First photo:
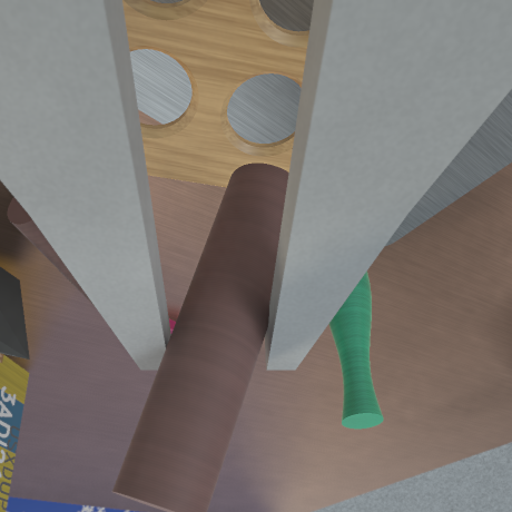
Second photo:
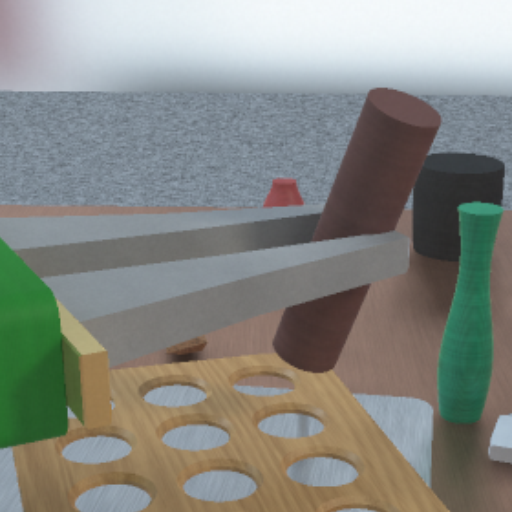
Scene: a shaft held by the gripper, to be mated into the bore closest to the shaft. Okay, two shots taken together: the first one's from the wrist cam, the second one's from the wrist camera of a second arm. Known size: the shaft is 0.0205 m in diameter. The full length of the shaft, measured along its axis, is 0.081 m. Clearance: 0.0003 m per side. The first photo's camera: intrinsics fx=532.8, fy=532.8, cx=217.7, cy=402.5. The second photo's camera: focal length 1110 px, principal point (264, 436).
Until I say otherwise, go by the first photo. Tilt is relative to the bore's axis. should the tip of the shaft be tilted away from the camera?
yes
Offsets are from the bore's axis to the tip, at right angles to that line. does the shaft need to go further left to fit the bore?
no
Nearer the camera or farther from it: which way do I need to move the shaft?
Nearer the camera.
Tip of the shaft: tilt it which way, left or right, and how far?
19° to the left
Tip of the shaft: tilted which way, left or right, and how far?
19° to the right
